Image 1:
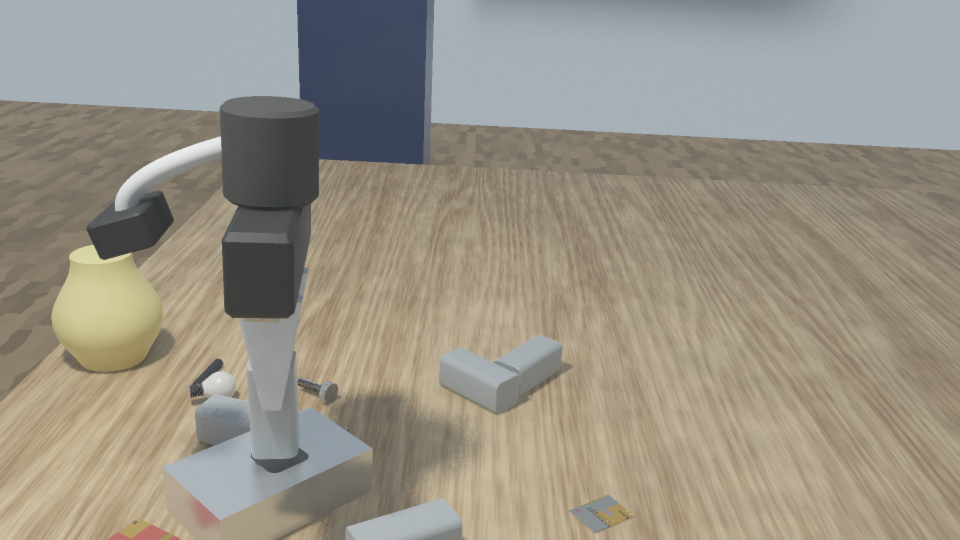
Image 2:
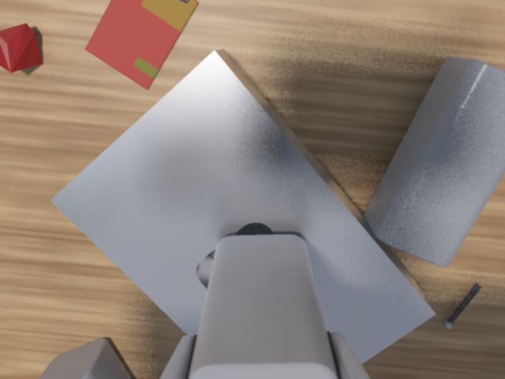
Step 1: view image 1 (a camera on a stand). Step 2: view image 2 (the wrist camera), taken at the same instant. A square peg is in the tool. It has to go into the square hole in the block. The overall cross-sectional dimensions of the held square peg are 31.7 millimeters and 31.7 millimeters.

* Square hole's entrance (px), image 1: (279, 456)
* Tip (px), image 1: (276, 447)
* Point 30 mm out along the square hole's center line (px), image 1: (278, 420)
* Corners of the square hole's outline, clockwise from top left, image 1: (246, 454), (286, 438), (312, 457), (272, 475)
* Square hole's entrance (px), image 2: (252, 275)
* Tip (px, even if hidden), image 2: (261, 275)
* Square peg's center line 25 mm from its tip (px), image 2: (262, 313)
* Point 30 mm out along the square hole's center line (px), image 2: (250, 320)
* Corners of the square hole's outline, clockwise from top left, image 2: (188, 270), (258, 214), (316, 280), (247, 330)
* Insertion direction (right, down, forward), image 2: [0.02, -0.30, 0.96]
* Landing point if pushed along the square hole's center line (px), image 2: (261, 268)
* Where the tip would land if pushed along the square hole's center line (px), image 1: (276, 453)
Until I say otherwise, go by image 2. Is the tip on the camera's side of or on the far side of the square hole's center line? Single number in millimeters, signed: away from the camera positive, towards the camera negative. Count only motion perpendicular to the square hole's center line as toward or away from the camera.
-2.7
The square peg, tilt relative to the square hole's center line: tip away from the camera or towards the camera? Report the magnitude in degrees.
0 deg
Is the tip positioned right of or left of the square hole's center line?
Right
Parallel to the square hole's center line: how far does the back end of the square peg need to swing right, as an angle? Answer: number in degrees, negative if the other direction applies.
0
